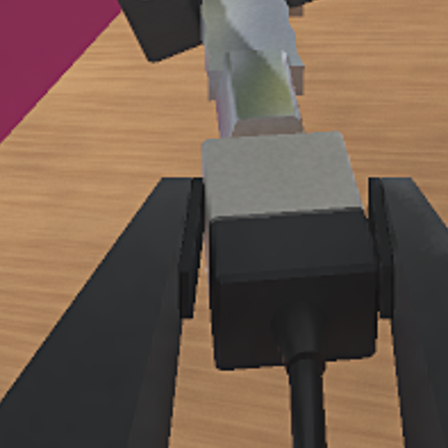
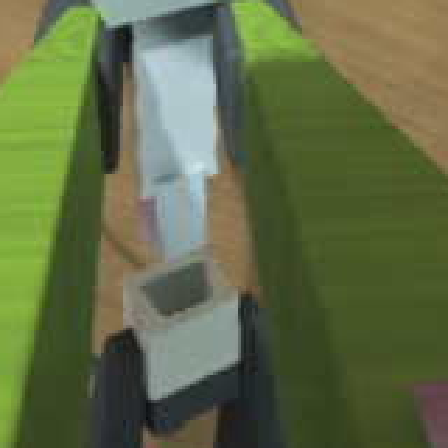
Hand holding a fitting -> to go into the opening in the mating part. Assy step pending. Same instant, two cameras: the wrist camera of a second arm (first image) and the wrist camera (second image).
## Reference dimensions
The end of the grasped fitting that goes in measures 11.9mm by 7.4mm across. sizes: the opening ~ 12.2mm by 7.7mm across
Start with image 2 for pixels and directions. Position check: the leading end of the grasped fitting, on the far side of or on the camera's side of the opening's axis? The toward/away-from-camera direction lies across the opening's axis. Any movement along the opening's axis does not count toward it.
Far side

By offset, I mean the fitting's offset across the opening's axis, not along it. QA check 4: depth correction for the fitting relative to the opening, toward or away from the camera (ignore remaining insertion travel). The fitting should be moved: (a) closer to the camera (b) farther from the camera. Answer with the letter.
a

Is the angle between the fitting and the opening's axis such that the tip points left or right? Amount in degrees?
0°
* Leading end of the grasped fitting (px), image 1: [267, 139]
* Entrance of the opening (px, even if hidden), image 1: [271, 176]
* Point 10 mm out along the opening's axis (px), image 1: [262, 129]
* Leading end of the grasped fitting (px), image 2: [177, 238]
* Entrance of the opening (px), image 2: [179, 287]
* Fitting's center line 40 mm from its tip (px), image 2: [168, 39]
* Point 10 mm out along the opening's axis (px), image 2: [177, 243]
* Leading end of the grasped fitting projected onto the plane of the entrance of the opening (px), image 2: [179, 279]
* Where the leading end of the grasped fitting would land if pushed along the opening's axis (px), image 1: [275, 185]
